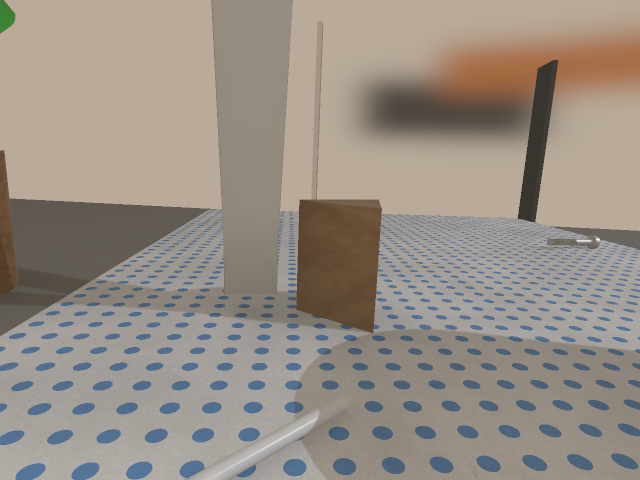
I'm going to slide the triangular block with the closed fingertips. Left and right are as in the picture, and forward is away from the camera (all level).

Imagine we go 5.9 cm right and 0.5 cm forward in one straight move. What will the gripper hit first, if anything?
The triangular block
